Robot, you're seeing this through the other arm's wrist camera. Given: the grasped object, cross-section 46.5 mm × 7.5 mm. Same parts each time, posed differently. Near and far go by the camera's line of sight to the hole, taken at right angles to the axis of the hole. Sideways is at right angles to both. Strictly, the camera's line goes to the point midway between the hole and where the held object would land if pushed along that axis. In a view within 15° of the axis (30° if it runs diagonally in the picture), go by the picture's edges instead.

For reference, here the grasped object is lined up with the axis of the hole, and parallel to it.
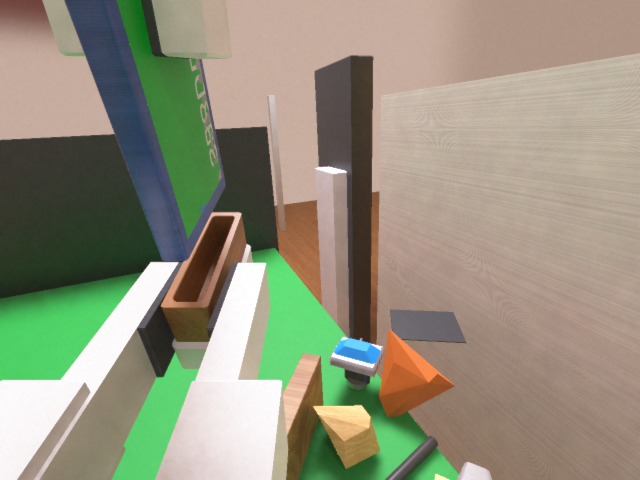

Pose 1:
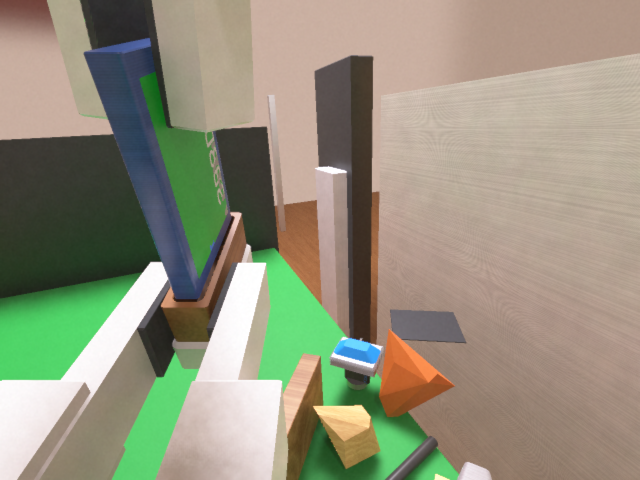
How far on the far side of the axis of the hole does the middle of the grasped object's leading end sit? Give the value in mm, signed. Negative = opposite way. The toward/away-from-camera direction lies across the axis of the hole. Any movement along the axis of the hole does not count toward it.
-0.6

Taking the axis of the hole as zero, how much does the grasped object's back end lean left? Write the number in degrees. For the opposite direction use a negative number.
0

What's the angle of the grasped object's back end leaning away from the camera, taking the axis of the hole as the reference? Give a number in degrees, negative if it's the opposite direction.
0

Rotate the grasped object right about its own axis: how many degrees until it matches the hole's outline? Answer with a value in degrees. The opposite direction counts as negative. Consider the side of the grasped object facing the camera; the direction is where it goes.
0

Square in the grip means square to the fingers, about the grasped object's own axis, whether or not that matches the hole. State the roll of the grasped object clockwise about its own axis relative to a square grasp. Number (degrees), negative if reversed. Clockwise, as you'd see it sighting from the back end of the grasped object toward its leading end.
-20

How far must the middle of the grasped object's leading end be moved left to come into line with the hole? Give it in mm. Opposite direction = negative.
-0.3

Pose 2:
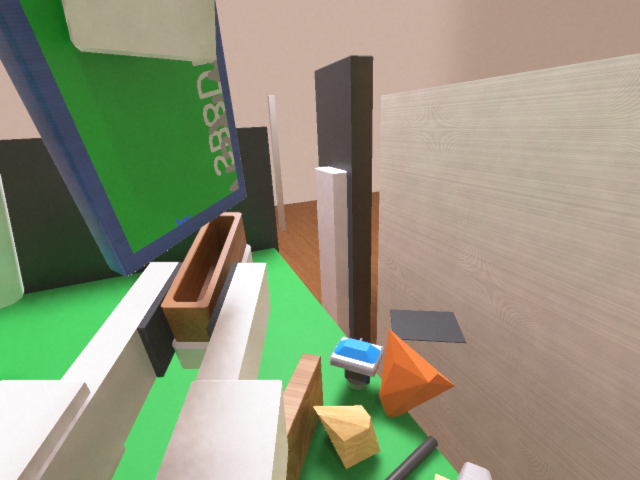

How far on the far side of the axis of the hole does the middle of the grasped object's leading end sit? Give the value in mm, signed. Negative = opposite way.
-10.8

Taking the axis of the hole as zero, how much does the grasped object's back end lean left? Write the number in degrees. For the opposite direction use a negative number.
0

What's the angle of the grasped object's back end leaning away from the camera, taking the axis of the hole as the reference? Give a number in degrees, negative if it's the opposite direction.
0

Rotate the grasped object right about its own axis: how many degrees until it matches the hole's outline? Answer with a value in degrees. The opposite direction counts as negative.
29

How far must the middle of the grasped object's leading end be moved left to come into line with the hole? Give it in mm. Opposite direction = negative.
-3.8

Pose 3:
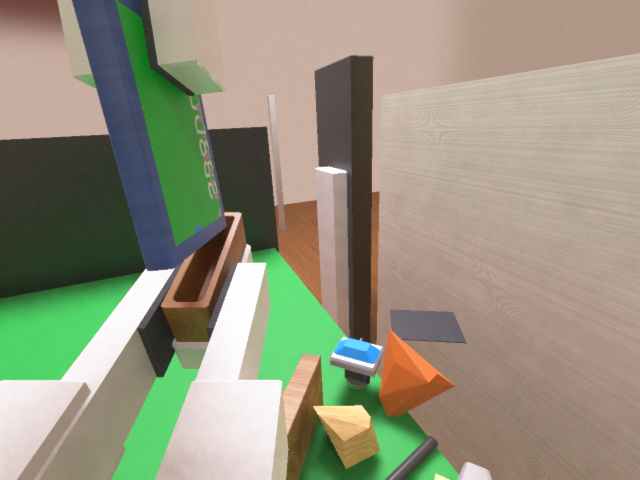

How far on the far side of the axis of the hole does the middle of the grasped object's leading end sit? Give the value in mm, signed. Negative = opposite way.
-8.3

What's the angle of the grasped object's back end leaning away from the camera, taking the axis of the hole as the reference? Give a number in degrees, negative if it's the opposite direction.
22

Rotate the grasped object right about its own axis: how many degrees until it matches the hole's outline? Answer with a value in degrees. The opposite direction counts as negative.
0

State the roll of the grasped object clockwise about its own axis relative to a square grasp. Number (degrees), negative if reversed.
0

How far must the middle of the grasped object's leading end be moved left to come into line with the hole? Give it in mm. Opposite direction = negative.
-3.5

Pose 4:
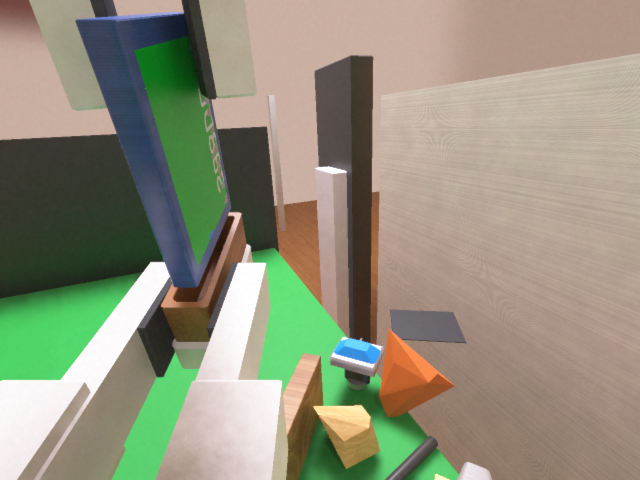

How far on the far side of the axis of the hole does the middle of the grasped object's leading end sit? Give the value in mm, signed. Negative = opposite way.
-0.8

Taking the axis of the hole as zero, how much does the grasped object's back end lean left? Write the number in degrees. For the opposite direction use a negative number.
0

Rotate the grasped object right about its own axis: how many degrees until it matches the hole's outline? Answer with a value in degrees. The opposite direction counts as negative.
0

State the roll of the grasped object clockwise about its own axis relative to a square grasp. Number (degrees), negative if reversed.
22

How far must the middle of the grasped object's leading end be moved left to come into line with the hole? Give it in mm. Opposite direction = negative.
0.4

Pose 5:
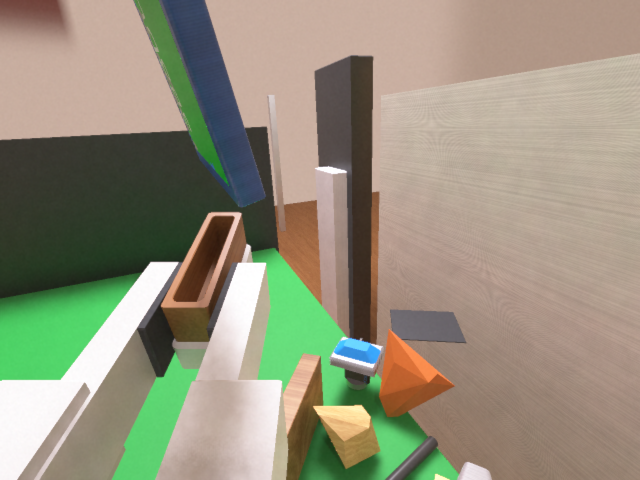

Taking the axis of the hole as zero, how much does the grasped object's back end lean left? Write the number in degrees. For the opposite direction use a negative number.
9

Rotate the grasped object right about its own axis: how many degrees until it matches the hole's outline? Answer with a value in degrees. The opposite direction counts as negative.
-30

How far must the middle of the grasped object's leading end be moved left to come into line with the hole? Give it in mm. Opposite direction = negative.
11.3

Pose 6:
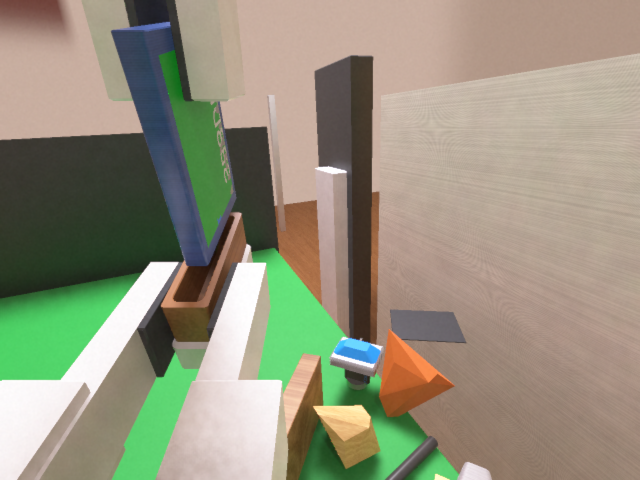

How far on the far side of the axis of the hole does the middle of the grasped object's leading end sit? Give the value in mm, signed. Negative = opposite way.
10.7

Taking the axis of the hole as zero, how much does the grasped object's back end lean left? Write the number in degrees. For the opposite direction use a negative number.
0

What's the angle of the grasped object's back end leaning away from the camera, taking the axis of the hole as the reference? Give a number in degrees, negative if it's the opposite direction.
0

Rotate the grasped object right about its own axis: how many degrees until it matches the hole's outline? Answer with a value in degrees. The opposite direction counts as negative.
0

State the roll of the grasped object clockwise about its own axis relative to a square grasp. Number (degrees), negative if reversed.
0

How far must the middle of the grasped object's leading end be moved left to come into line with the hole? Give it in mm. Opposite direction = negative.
4.4

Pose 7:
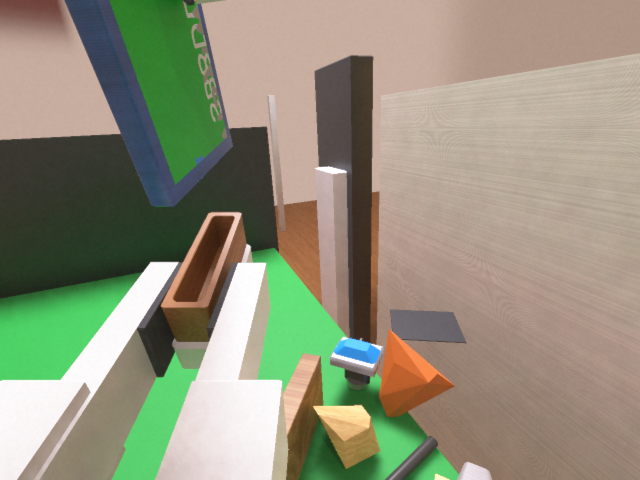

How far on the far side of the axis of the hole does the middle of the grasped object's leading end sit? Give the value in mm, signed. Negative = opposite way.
8.6

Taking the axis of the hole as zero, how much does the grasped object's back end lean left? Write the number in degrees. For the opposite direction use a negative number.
3

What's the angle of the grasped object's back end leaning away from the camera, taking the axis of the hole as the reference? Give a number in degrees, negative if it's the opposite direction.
1

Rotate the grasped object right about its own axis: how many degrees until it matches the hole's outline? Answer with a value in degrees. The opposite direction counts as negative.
8

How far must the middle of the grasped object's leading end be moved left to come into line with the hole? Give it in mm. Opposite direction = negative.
3.3
